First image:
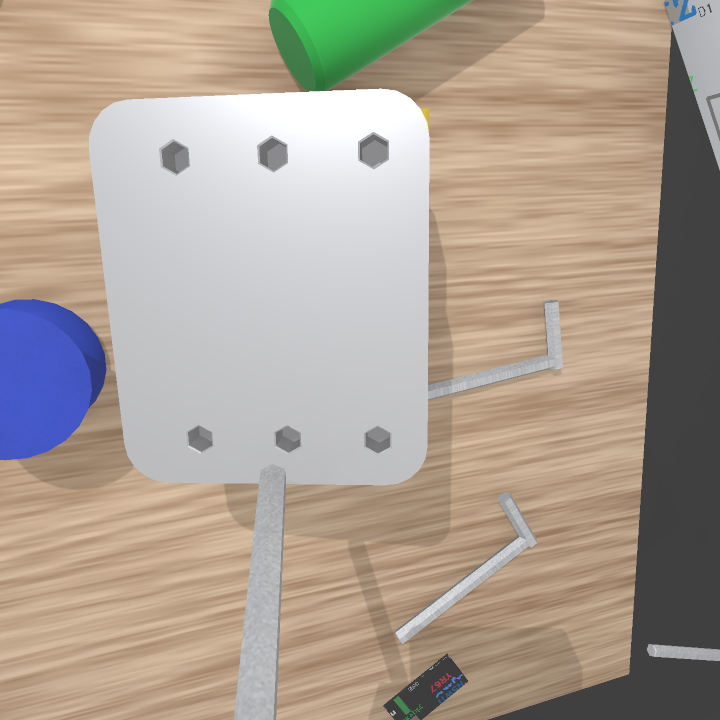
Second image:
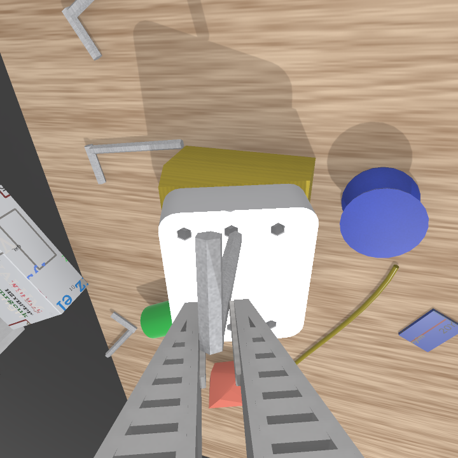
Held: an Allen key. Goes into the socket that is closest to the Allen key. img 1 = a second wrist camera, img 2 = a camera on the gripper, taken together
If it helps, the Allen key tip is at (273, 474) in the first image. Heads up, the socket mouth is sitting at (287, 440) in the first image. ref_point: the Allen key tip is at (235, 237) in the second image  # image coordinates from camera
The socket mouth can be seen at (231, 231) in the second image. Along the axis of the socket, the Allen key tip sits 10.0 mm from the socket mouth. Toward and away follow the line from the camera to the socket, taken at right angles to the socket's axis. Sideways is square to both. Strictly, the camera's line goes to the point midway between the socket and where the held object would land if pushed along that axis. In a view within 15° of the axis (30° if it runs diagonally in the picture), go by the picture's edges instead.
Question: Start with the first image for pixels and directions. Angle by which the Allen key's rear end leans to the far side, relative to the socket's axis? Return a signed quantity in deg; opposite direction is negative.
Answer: 9
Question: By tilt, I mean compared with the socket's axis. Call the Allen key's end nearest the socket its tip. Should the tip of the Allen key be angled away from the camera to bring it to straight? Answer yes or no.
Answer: yes
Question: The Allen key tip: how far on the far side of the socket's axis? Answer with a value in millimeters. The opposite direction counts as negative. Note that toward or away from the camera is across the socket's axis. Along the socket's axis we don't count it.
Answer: 4.0
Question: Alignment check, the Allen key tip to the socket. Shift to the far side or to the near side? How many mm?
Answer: Near side, 4.0 mm
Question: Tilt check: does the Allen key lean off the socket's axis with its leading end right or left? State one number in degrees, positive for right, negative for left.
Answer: -16
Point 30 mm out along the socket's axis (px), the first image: (253, 501)
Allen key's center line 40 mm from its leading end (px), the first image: (260, 648)
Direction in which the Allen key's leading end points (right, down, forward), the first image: [-0.09, -0.47, 0.88]
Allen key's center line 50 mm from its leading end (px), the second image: (221, 295)
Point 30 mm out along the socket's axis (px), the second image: (236, 276)
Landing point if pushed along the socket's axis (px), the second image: (233, 224)
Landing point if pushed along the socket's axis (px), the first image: (283, 456)
